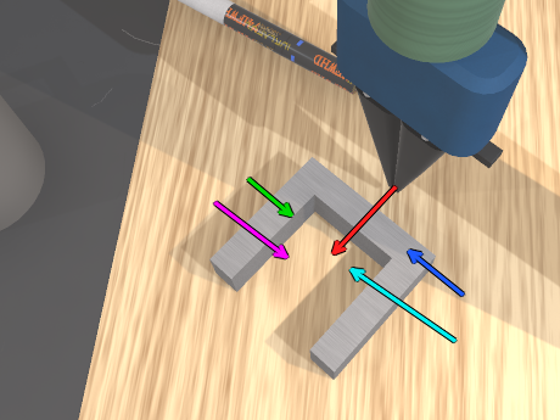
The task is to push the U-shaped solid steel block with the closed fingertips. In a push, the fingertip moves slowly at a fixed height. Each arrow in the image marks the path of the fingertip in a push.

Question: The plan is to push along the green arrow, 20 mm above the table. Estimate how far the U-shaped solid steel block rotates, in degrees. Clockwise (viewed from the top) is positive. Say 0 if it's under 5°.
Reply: 0
